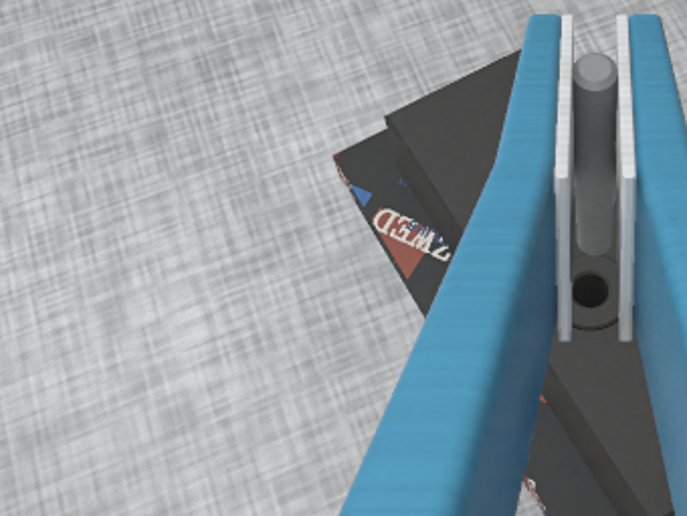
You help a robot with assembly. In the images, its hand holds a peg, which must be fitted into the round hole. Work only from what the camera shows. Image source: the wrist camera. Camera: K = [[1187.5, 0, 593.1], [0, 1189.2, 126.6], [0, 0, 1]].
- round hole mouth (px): (590, 289)
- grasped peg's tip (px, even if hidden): (594, 241)
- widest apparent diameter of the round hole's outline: 37 px
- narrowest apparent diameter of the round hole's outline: 33 px
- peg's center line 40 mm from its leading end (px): (595, 89)
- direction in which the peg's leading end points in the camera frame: [0.00, 0.52, 0.86]
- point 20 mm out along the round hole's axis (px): (590, 236)
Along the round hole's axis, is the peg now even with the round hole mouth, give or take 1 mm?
no
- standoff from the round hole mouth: 45.1 mm
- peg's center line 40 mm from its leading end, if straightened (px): (595, 75)
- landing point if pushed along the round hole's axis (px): (594, 364)
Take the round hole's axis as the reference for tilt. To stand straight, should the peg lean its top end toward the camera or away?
away
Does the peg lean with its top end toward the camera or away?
toward
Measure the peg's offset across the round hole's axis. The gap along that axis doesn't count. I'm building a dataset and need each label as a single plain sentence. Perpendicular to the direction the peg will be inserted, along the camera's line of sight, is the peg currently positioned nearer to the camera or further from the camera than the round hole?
It is positioned nearer to the camera.
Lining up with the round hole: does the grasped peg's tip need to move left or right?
left
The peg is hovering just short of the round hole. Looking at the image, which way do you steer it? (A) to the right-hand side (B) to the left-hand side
B
